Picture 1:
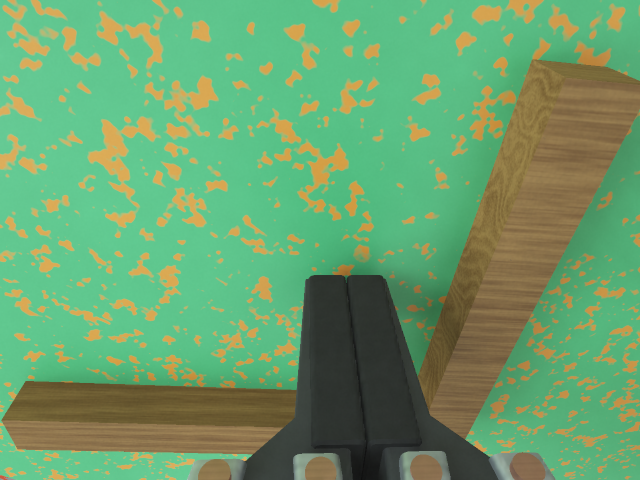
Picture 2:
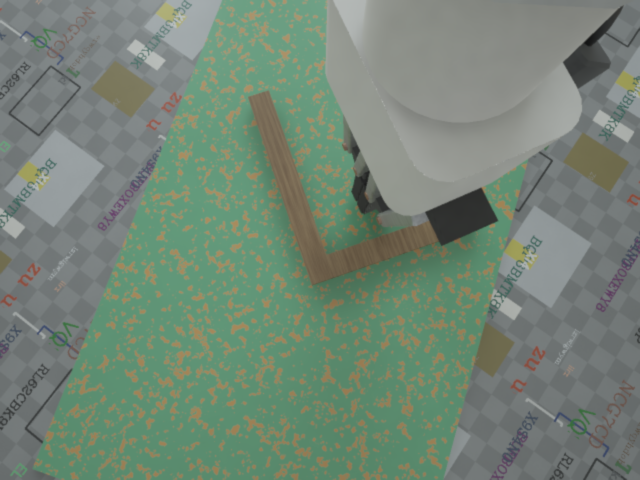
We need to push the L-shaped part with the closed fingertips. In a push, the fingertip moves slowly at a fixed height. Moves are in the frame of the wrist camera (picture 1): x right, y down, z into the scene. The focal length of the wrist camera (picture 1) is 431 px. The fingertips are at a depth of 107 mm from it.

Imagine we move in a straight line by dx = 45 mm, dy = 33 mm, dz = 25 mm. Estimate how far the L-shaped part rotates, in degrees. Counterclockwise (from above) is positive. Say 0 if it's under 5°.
-15

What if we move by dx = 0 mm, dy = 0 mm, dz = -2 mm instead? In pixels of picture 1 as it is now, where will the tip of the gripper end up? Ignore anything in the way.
(344, 310)

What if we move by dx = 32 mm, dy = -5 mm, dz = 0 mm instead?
(471, 287)

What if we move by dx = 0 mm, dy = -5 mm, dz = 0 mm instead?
(343, 288)

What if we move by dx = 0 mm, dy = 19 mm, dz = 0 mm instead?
(343, 387)
